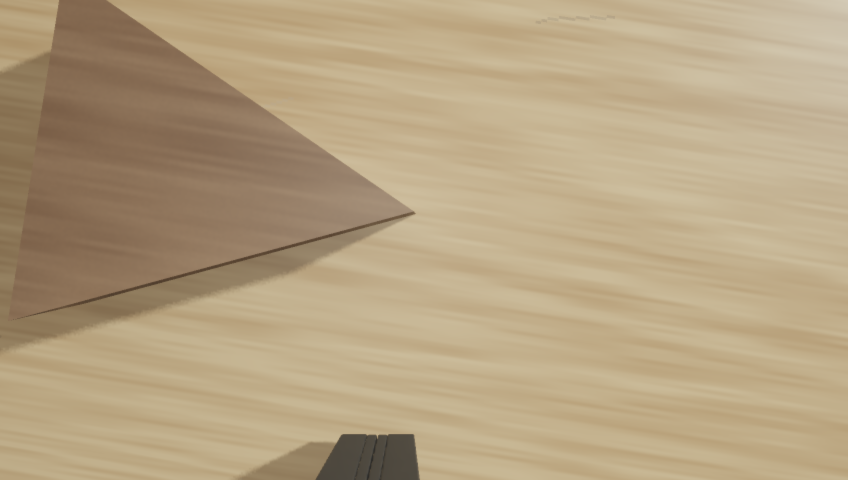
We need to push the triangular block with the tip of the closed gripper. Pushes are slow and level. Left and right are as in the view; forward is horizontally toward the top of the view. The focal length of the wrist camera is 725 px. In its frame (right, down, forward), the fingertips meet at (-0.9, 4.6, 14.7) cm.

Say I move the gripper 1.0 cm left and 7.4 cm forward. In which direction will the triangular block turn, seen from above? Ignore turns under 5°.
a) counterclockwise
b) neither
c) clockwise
a

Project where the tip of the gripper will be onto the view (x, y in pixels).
(326, 98)

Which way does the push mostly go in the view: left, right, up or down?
up

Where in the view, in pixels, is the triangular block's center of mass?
(188, 174)

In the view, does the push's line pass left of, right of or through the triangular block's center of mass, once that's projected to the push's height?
Right of it
